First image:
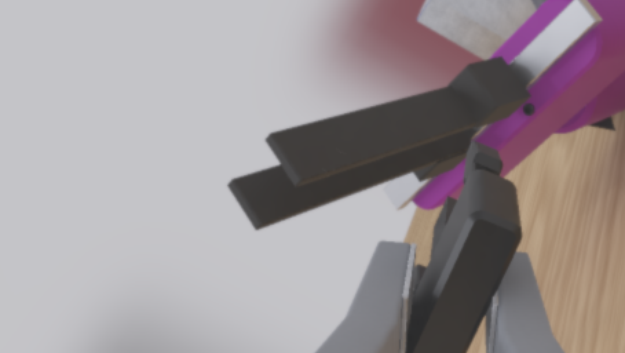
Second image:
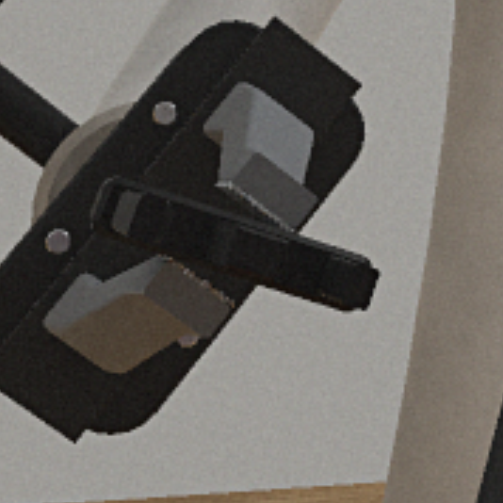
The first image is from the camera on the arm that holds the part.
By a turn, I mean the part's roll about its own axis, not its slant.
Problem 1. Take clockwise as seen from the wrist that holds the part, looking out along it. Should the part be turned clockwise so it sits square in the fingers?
no
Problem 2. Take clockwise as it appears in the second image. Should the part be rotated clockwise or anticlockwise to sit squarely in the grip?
clockwise
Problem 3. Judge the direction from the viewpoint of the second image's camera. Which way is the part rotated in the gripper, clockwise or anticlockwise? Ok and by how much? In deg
19° anticlockwise
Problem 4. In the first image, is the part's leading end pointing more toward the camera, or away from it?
away
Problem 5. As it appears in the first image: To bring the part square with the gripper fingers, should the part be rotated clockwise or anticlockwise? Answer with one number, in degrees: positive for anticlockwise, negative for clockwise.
19
